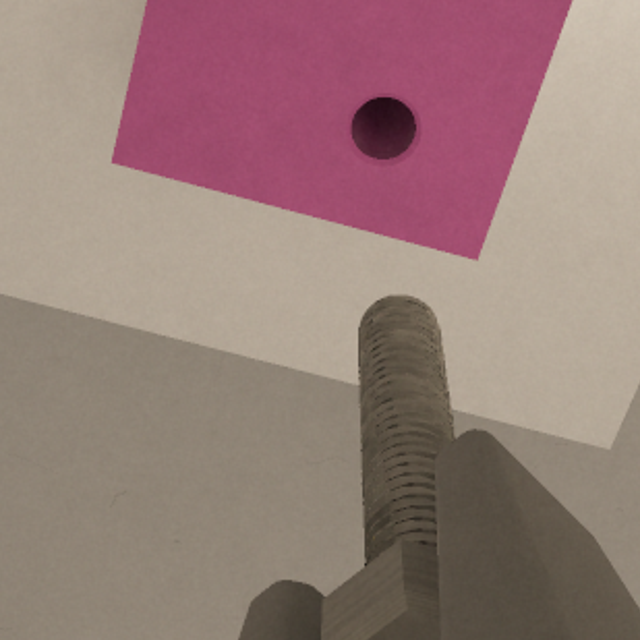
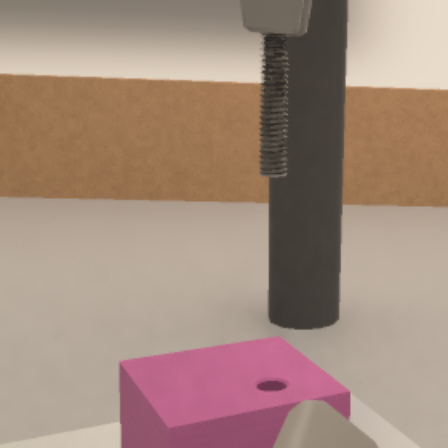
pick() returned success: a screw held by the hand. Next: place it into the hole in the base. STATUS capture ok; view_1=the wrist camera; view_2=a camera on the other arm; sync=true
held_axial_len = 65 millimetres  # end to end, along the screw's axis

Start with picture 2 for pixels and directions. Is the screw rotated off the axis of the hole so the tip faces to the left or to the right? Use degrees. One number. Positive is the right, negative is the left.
0

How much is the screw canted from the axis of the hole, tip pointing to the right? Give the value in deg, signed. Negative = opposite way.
0

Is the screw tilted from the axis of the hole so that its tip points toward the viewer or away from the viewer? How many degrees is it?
0 deg
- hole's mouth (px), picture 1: (383, 130)
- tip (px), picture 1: (398, 329)
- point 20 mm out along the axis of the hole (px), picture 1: (387, 170)
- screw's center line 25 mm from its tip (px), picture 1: (407, 433)
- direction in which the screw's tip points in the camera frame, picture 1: [0.03, -0.48, 0.88]
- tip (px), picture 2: (272, 175)
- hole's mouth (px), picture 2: (271, 384)
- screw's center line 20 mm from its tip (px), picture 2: (273, 117)
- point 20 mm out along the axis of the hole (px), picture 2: (272, 332)
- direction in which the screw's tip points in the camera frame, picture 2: [-0.04, 0.98, 0.20]
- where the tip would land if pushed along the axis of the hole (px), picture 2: (270, 384)
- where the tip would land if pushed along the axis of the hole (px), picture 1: (381, 129)

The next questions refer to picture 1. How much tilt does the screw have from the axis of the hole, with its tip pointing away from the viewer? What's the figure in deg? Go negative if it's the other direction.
0
